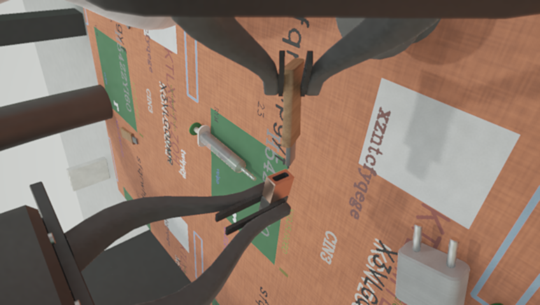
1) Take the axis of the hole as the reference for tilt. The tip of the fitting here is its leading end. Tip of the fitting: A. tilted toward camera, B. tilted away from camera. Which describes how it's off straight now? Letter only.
A
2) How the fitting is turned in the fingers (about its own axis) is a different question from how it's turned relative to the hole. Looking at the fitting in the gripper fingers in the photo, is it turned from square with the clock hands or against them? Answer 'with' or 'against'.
with
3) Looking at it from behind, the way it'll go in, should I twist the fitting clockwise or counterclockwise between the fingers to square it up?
counterclockwise
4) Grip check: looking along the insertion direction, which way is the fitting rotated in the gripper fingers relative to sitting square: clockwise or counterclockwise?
Clockwise
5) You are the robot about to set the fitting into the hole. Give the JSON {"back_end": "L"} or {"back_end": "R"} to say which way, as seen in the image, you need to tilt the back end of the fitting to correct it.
{"back_end": "R"}
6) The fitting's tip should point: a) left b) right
a
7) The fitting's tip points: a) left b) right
b
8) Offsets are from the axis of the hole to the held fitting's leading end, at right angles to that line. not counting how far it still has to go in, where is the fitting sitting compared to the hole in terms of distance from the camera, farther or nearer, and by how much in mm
nearer, 2.3 mm
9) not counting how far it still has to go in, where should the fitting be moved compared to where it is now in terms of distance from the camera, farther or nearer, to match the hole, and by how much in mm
farther, 2.3 mm
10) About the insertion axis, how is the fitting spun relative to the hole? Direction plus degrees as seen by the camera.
CCW 29°
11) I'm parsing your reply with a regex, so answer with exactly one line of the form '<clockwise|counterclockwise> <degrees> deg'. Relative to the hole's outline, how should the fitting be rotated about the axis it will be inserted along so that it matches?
clockwise 29 deg
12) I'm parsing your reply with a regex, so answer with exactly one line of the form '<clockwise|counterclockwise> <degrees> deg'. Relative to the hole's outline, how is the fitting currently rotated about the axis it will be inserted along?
counterclockwise 29 deg
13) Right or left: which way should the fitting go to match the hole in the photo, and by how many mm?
Left, 2.8 mm
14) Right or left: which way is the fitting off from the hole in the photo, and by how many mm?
Right, 2.8 mm
